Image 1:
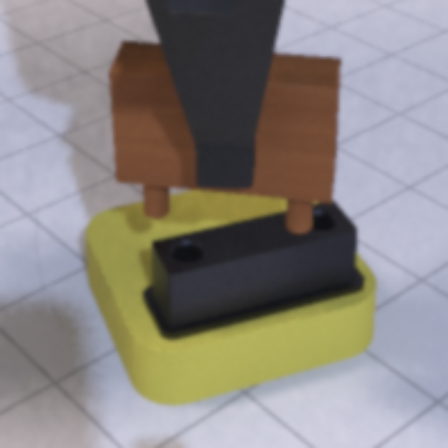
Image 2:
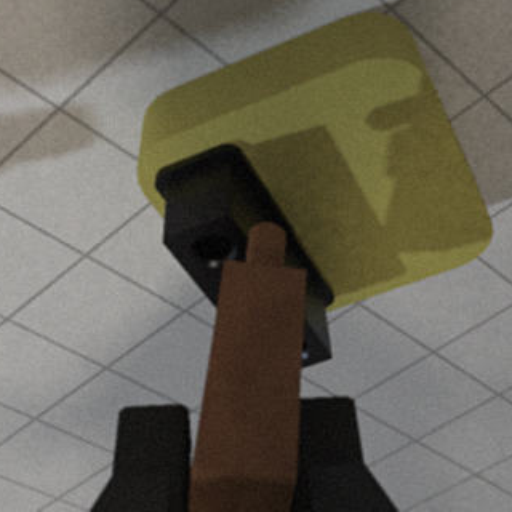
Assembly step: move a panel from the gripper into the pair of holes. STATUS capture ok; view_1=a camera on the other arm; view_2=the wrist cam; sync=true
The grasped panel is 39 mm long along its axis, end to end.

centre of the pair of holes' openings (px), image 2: (253, 303)

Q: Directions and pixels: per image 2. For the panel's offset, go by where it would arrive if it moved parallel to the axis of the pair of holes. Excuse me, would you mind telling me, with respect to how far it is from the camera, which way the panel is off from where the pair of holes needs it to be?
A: Too near the camera

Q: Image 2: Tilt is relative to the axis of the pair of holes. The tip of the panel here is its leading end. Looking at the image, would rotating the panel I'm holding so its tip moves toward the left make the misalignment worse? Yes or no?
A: No
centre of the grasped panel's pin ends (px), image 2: (259, 295)

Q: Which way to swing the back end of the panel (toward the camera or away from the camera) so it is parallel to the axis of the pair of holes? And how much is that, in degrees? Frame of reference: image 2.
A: 0°
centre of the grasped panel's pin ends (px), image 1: (227, 219)
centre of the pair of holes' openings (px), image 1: (255, 235)
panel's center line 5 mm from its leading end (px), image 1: (227, 200)

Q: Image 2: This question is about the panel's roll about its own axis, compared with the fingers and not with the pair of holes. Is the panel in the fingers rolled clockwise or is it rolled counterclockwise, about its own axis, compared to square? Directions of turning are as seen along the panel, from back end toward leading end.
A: clockwise
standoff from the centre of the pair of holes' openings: 3.1 mm
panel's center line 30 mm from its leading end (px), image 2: (238, 490)
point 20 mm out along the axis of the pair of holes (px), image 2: (258, 418)

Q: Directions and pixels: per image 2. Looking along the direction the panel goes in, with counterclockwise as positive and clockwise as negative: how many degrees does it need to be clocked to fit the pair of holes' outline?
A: 30°

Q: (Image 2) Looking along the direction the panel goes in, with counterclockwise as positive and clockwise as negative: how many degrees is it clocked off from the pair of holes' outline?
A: -30°
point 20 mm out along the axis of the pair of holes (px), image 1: (256, 152)
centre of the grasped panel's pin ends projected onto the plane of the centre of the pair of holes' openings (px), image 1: (227, 232)
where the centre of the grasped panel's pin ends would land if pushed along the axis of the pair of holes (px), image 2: (258, 280)
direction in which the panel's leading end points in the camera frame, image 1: [0.00, 0.88, 0.48]

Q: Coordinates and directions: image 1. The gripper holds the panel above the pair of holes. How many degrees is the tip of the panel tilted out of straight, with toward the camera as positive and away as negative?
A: -8°
